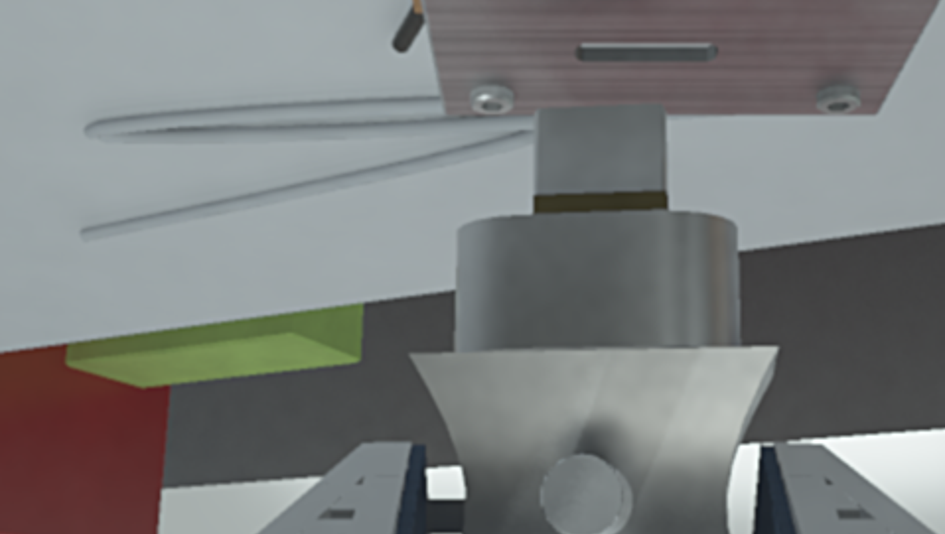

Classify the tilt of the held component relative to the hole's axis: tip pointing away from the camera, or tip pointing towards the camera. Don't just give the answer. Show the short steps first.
If it were straight, the held component would be seen about 66° from end-on
It's seen about 71° from end-on
Its back end leans 71 - 66 = 5° away from the camera, so its tip points towards the camera
So: Towards
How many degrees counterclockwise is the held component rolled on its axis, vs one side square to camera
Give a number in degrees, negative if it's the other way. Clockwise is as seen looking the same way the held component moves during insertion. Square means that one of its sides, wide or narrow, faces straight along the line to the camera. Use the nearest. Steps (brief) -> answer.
Across its tip, its midline runs from (538,112) to (663,107)
Square to the camera, that would run from (537,110) to (663,109)
So it's rolled about 6° counterclockwise
So: 6
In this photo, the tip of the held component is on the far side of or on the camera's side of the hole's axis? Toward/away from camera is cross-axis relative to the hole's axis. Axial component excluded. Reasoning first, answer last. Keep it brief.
Tip at (600,110), hole at (646,53)
Gap along the axis ≈ 6.7 mm
Pushed straight in, it lands at (599,45)
Its miss has a component of 8.5 px towards the camera
Scale that way ≈ 4.78 px/mm
Offset = 8.5 / 4.78 = 1.8 mm
So: Camera's side
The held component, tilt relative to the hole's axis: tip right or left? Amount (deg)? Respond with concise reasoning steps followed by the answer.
Tip at (600,110)
30 mm back along its center line: (601,427)
If it were straight, that would be at (603,423)
The difference has a component of 1.8 px left
At about 11.23 px/mm, that's 1.8 / 11.23 = 0.2 mm
Its back end leans asin(0.2 / 30) = 0° that way
So: 0°
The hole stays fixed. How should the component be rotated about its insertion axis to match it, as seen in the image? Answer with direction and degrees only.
clockwise 7 degrees
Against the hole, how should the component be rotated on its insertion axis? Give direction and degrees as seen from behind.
Clockwise 7°
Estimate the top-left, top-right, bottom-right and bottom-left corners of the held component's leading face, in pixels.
(536,108), (662,103), (663,111), (539,116)
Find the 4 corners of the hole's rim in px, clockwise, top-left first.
(575,43), (719,43), (715,62), (575,62)
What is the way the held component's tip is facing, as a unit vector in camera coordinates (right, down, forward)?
[0.00, -0.98, 0.19]
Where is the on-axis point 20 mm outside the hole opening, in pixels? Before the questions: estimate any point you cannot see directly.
(650,249)
